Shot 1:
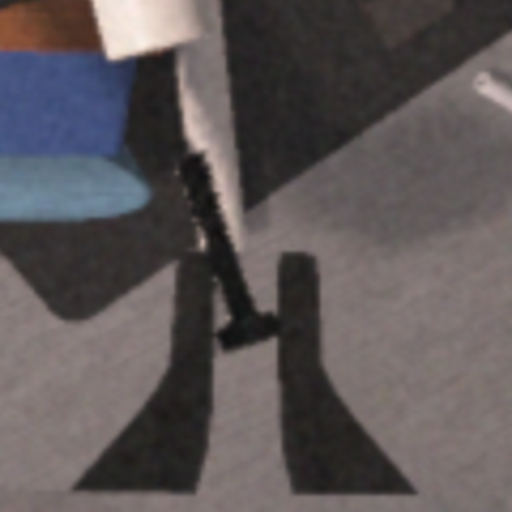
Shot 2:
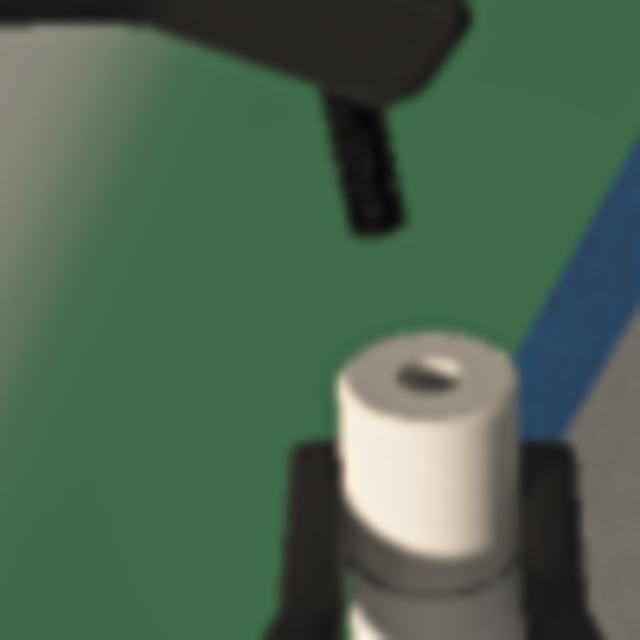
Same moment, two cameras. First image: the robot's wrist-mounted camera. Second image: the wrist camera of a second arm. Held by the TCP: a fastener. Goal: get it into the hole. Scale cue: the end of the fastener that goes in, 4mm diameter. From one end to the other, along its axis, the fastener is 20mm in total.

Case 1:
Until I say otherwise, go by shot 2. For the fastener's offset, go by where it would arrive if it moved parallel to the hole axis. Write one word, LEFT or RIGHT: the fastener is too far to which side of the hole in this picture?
LEFT
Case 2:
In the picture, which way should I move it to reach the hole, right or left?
right
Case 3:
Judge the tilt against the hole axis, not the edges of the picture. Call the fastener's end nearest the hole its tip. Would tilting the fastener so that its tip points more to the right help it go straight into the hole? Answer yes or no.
no
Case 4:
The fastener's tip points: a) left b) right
b
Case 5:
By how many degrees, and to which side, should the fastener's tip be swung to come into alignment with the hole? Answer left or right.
9 degrees, left
